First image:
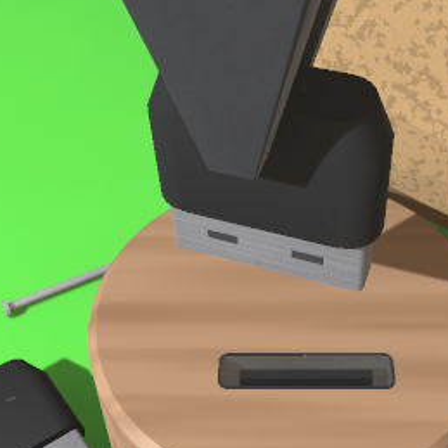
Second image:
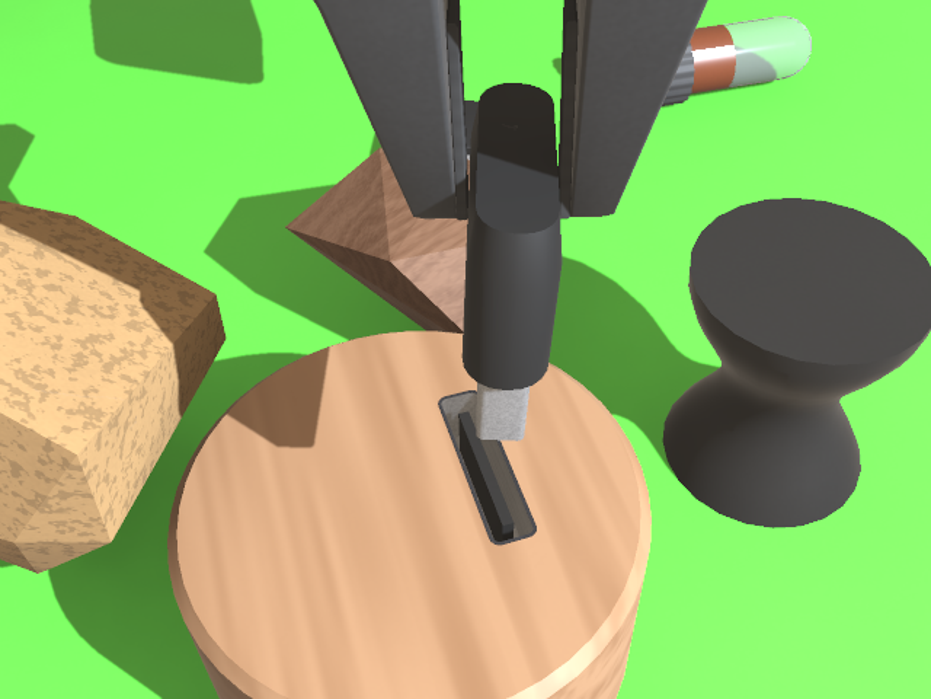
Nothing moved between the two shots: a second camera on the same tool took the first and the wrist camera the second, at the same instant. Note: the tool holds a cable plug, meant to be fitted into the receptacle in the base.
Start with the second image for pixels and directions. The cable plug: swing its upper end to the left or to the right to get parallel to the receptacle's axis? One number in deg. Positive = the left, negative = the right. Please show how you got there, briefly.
Leading end at [500, 355]
30 mm back along its center line: [515, 178]
If it were straight, that would be at [501, 178]
The difference has a component of 14.0 px to the right
At about 8.73 px/mm, that's 14.0 / 8.73 = 1.6 mm
Its upper end leans asin(1.6 / 30) = 3° that way, so its leading end points to the left
=> 3
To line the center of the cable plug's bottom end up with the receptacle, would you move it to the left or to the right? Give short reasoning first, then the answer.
Leading end at [500, 355], receptacle at [484, 462]
Gap along the axis ≈ 31.5 mm
Pushed straight in, it lands at [499, 490]
Its miss has a component of 14.9 px to the right
Scale that way ≈ 6.25 px/mm
Offset = 14.9 / 6.25 = 2.4 mm
=> left
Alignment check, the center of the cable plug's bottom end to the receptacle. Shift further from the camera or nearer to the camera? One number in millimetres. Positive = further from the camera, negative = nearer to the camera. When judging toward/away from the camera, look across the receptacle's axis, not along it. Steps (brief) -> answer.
The second image: leading end at [500, 355], receptacle at [484, 462]
The first image: leading end at [272, 254], receptacle at [305, 370]
Let g be the gap along the axis, d the offset away from the second image's camera, and s the offset to the right in the second image
s ≈ 2.4 mm
In the second image it looks 14.5 mm out along the axis: 0.6 g + 0.8 d - 0.01 s = 14.5
In the first image it looks 17.2 mm out along the axis: 0.57 g - 0.2 d - 0.8 s = 17.2
Solving: g = 31.6 mm, d = -5.5 mm
=> 5.5
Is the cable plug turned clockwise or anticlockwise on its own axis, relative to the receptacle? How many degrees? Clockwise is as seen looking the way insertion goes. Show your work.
Across its leading end, its midline runs from [478, 354] to [522, 356]
Matched to the receptacle, that would run from [479, 359] to [521, 350]
So it's rolled about 19° clockwise
=> clockwise, 19°
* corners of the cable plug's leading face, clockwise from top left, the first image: [189, 218], [372, 262], [361, 293], [174, 246]
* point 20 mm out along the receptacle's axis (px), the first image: [308, 299]
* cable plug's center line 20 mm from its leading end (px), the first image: [269, 161]
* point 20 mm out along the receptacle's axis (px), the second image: [483, 381]
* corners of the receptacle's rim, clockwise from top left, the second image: [439, 400], [476, 391], [535, 532], [494, 543]
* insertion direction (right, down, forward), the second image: [0.02, 0.68, 0.73]
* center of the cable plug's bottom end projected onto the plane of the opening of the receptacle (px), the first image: [272, 373]
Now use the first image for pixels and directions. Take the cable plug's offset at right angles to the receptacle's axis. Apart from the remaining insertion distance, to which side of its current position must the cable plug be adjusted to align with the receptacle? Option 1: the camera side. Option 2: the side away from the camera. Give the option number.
2
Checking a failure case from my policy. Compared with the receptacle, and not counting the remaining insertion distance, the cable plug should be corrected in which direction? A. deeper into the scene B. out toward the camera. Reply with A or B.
A
